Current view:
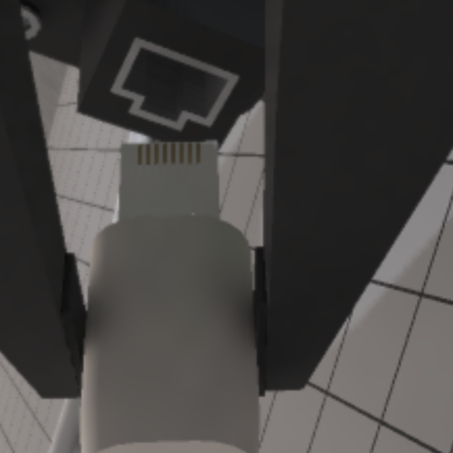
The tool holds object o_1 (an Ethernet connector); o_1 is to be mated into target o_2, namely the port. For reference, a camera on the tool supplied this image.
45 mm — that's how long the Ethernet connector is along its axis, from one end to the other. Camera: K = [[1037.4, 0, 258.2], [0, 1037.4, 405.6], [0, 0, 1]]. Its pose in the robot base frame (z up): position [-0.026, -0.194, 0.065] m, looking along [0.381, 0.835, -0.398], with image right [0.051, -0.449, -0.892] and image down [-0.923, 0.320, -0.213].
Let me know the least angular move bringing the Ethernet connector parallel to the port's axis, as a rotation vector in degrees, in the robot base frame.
[0, 0, 0]

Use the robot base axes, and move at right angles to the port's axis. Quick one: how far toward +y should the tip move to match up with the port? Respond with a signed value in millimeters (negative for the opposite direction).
-3.1

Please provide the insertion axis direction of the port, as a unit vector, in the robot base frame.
[0.98, 0.22, 0.00]

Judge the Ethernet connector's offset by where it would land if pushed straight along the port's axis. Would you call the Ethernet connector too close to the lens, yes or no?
No

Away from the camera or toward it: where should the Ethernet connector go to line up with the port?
Toward it

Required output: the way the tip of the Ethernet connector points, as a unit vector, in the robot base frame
[0.98, 0.22, 0.00]

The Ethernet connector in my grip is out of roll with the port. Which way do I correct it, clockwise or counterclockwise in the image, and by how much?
Clockwise, by 26°.

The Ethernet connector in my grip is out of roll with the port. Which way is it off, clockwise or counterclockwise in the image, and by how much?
Counterclockwise, by 26°.

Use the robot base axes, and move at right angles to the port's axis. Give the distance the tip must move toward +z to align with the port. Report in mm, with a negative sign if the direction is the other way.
0.8

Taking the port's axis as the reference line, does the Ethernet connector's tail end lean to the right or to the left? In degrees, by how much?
0°
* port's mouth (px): (174, 83)
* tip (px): (171, 161)
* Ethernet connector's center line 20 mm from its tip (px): (170, 285)
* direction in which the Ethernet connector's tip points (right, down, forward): [-0.05, -0.83, 0.56]
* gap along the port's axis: 10.6 mm
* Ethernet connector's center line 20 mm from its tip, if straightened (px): (171, 285)
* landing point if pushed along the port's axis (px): (170, 103)
